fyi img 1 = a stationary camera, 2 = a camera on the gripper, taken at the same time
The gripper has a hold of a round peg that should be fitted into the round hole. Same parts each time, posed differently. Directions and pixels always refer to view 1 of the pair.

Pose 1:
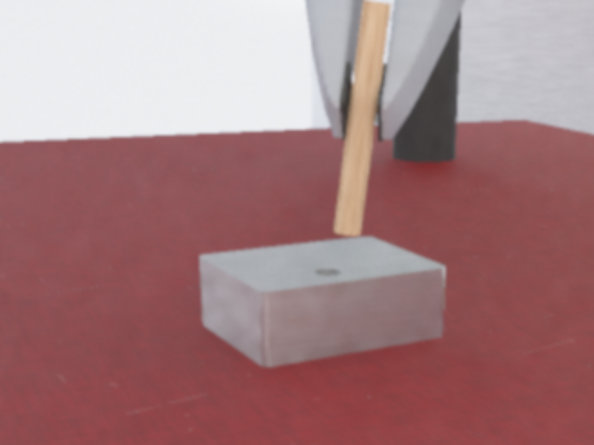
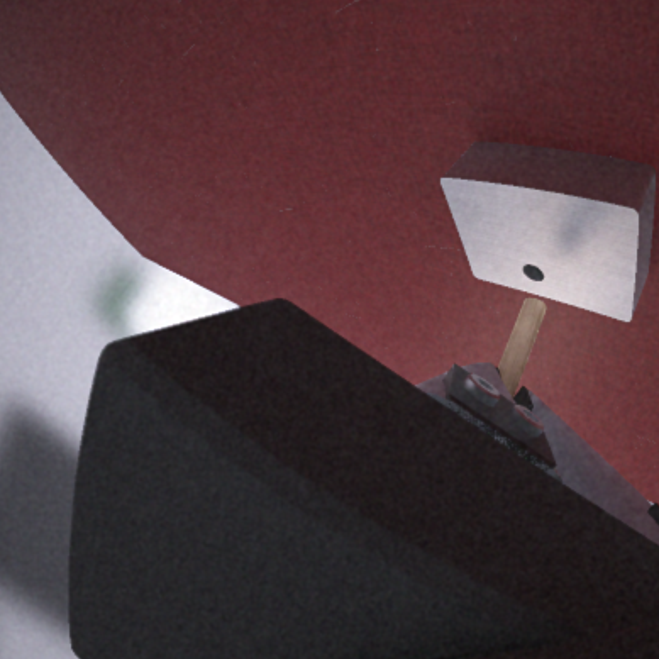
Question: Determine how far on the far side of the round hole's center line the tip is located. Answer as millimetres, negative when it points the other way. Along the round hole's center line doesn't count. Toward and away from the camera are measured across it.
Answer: 2

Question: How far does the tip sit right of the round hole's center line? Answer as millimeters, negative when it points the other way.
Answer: 8

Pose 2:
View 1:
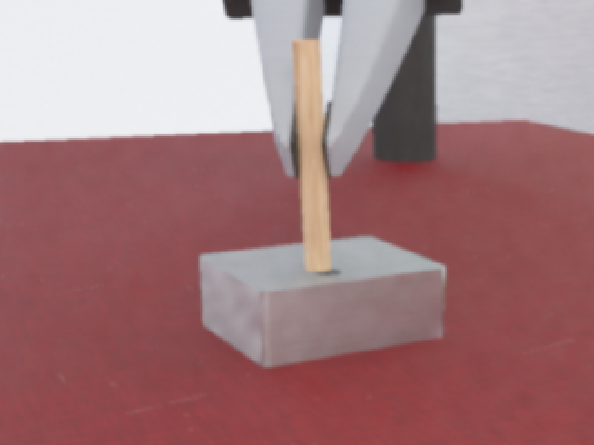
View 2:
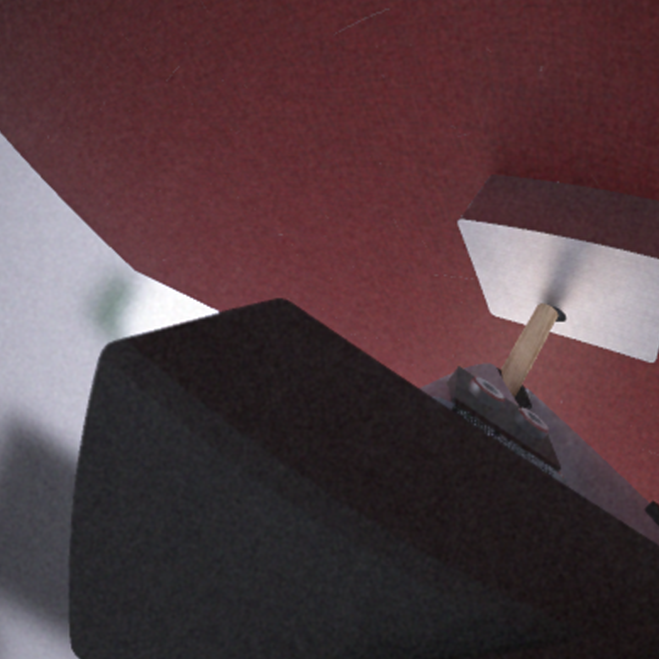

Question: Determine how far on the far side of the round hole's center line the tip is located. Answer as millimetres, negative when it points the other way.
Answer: 1

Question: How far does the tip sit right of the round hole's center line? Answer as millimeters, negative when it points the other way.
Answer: -4

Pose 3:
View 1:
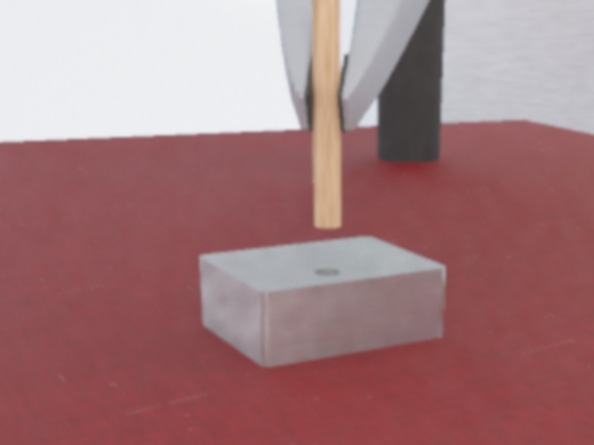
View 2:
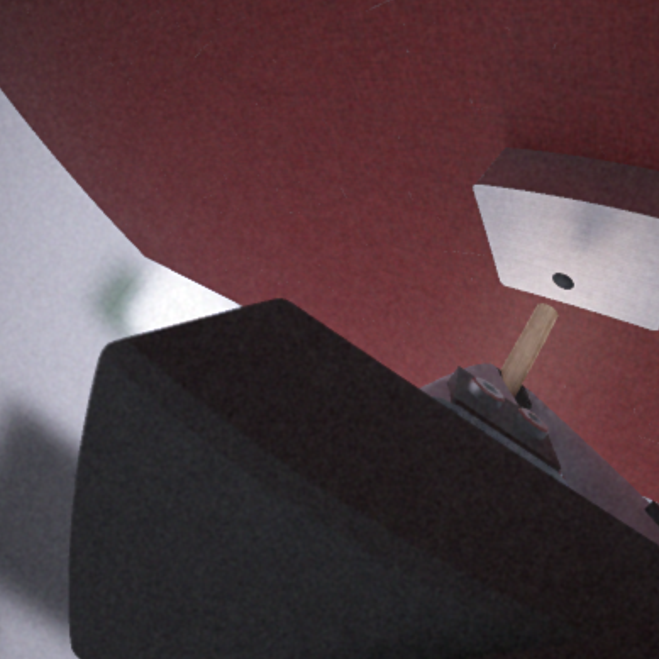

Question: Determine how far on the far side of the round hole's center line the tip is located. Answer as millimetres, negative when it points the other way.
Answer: 0

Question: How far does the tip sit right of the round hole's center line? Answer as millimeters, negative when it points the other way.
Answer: 0

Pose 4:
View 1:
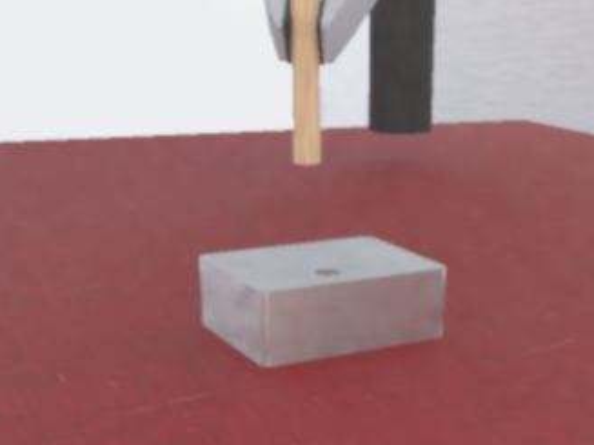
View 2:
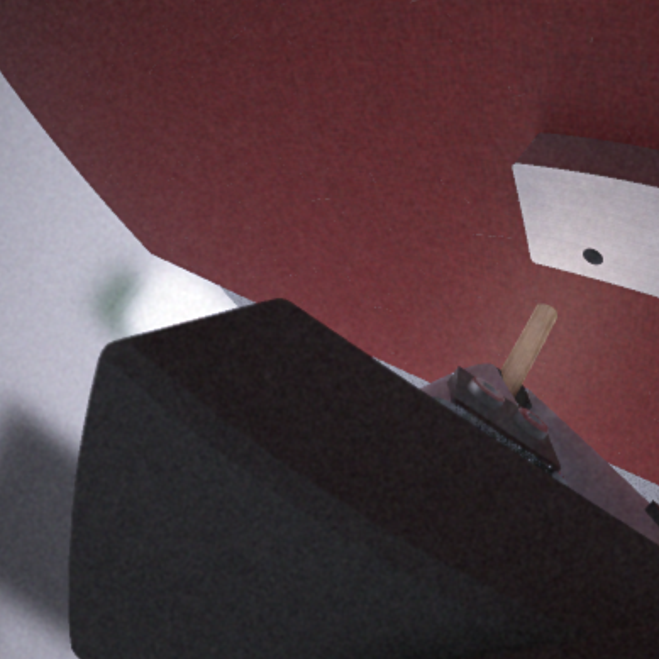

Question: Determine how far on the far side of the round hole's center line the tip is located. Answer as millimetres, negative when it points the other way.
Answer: 1

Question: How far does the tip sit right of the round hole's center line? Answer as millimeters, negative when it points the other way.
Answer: -7
